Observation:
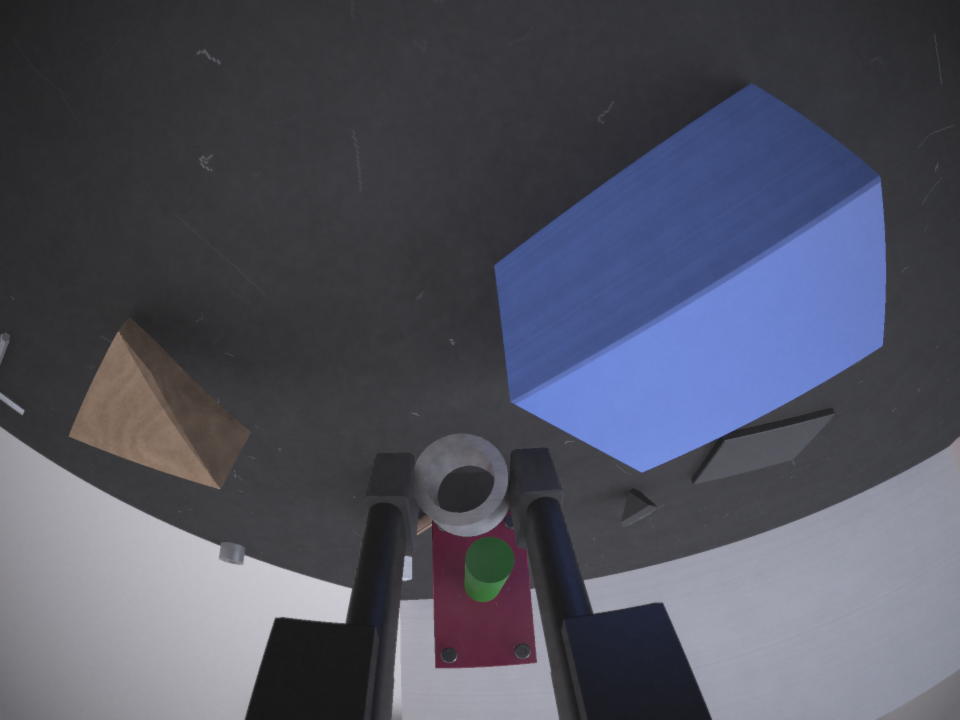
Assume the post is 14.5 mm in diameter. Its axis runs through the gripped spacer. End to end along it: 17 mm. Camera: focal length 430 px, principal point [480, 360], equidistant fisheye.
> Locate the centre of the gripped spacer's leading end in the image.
[468, 494]

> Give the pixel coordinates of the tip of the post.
[490, 559]

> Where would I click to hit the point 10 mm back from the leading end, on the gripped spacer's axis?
[463, 485]

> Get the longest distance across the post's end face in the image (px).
49

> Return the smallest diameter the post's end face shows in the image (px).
46

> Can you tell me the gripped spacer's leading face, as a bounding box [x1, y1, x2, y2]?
[426, 455, 511, 536]

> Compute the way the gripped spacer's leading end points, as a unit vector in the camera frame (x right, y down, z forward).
[0.11, 0.54, 0.84]

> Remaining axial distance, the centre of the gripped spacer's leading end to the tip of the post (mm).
Hard to tell from nearly end-on: about 4 to 18 mm. A side view would help.

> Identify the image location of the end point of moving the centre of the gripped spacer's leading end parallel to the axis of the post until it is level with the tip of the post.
[467, 506]

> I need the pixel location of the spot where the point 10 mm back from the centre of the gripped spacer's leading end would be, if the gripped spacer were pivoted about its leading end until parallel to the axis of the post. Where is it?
[468, 481]

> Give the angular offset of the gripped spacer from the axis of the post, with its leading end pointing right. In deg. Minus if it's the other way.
7.9

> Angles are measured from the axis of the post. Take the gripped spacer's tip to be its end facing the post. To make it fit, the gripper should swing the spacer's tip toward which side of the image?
Left

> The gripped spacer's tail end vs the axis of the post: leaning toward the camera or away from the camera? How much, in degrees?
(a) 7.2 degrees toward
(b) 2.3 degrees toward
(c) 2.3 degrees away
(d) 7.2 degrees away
a

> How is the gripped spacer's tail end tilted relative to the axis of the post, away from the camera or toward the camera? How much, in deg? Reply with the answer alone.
7.2 degrees toward

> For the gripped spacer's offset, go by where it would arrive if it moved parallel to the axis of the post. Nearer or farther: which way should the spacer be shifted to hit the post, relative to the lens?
Nearer

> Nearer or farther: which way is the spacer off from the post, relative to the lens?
Farther
